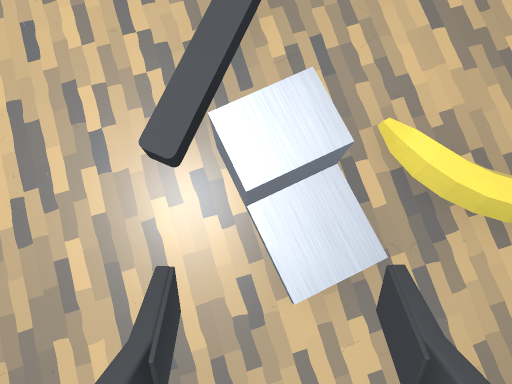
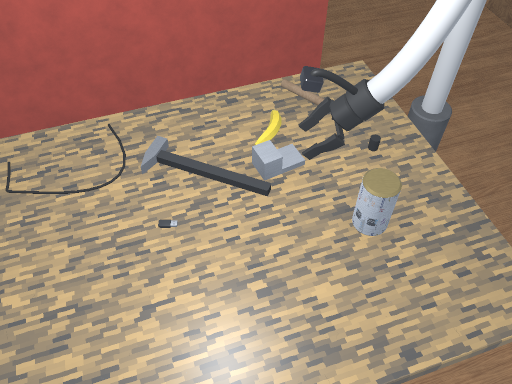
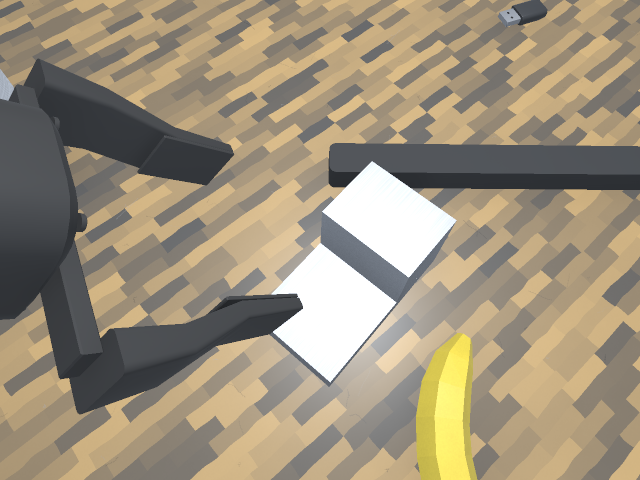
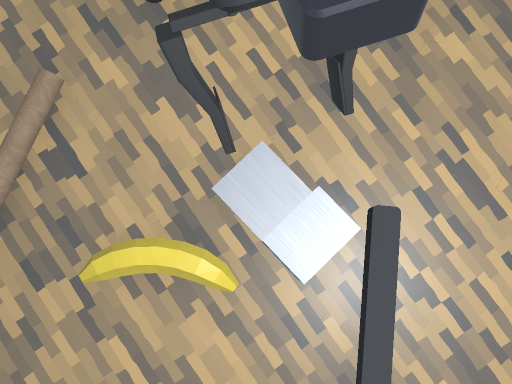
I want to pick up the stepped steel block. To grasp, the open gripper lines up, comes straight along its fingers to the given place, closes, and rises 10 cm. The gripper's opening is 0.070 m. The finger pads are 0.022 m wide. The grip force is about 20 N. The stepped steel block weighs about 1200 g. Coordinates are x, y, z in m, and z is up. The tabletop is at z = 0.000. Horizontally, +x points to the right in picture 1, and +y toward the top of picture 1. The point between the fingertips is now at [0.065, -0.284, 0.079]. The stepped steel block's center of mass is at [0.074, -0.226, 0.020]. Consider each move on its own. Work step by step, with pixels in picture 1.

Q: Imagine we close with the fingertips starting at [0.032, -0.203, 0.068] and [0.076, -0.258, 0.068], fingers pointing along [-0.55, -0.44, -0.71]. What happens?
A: Open fingertips: [196, 85] and [305, 217]
Their height above the table: 0.068 m
Way in: clear.
Between the pads: nothing. They close 0.014 m to the side of it.
Answer: The fingers miss it, and close on air.

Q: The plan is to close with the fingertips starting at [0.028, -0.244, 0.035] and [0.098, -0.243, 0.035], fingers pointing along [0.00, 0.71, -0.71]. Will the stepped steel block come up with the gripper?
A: Open fingertips: [194, 198] and [342, 197]
Their height above the table: 0.035 m
Way in: clear.
The fingers overlap it by 0.010 m from their tips.
They meet a corner or a slope.
That's too steep for friction to hold.
Answer: No.
